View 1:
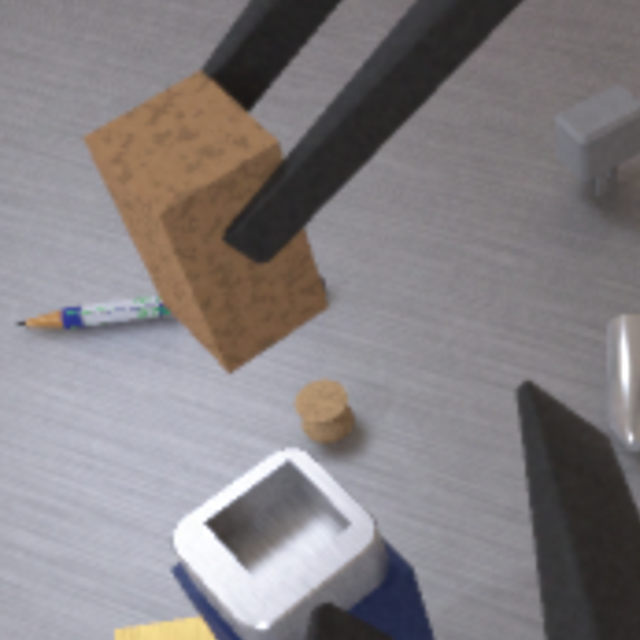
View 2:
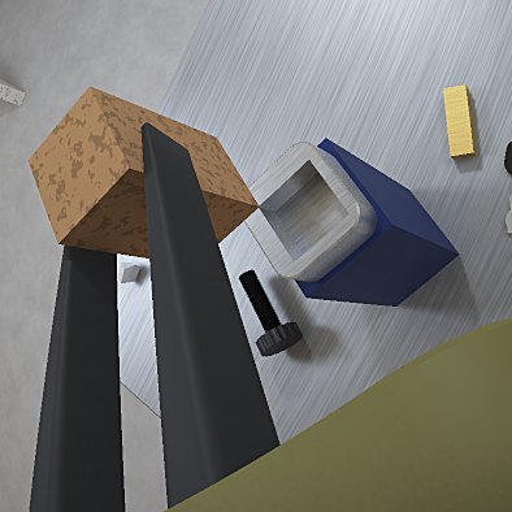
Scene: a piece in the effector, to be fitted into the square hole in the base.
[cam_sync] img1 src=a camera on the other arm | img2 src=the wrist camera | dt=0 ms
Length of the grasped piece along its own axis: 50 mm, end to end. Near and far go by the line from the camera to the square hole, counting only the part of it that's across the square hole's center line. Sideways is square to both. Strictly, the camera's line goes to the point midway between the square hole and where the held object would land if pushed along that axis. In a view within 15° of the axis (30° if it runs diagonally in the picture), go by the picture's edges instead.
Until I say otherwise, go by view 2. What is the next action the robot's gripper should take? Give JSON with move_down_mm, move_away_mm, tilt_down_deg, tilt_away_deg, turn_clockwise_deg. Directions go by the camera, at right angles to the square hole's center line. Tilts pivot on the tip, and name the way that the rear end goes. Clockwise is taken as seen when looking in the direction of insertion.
{"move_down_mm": -7.4, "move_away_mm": 12.7, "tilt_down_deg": -1, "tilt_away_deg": -2, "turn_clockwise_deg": -1}
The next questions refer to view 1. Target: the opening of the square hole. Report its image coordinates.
[277, 523]
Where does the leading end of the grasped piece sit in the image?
[245, 305]
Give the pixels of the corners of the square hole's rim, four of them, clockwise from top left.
[201, 522], [288, 458], [353, 523], [265, 591]
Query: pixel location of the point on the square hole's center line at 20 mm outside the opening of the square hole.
[259, 484]
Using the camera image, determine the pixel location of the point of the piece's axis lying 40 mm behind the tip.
[195, 177]
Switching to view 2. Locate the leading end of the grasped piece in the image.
[205, 201]
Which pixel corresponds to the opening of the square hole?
[302, 210]
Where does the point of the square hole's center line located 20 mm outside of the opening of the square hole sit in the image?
[277, 201]
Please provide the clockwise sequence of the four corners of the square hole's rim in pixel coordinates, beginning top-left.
[258, 206], [309, 159], [349, 213], [294, 262]
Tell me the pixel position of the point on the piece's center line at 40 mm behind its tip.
[104, 172]
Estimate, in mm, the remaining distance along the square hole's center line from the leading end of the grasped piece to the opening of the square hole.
78 mm
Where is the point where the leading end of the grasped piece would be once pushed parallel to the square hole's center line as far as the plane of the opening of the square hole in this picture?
[322, 236]
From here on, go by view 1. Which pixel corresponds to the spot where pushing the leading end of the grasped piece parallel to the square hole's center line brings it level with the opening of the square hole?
[318, 489]
